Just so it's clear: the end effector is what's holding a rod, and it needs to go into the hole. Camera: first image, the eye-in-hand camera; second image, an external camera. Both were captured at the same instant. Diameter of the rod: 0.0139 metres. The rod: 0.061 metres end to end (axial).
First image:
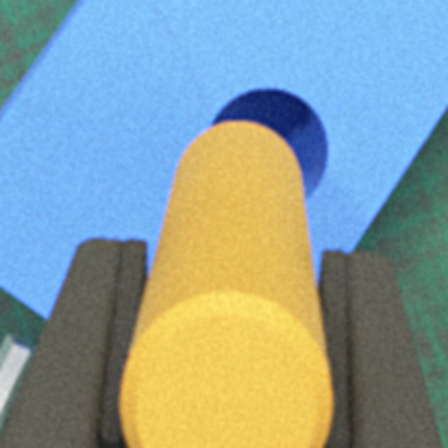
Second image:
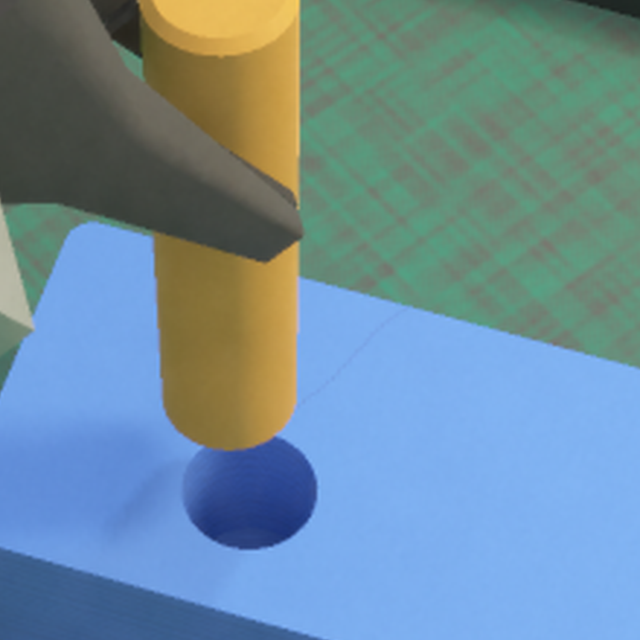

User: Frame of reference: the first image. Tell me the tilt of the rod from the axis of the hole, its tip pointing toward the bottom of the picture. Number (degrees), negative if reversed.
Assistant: 1

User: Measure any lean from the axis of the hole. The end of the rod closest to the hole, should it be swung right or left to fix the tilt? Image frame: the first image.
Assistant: It should be swung left.

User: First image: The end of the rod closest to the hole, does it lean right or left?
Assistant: It leans right.

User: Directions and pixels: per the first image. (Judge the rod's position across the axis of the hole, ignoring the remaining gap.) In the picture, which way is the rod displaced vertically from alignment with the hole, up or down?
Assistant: Down

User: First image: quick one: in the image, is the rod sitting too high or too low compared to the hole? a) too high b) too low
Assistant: b
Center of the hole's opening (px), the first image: [266, 151]
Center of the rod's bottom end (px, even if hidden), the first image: [237, 185]
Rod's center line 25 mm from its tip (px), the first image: [234, 251]
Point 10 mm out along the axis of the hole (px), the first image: [274, 172]
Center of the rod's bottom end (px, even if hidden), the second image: [229, 400]
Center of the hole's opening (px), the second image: [249, 490]
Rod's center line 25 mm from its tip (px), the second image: [225, 248]
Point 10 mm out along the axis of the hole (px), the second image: [249, 441]
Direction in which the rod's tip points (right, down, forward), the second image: [-0.01, 0.52, 0.85]
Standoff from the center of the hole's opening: 12 mm
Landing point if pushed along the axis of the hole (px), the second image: [230, 460]
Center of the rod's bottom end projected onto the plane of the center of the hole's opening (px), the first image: [231, 159]

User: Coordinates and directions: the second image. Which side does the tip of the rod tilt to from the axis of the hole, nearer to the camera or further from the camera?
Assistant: Nearer

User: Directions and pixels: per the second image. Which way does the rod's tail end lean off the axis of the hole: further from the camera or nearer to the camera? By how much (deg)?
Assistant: 4° further
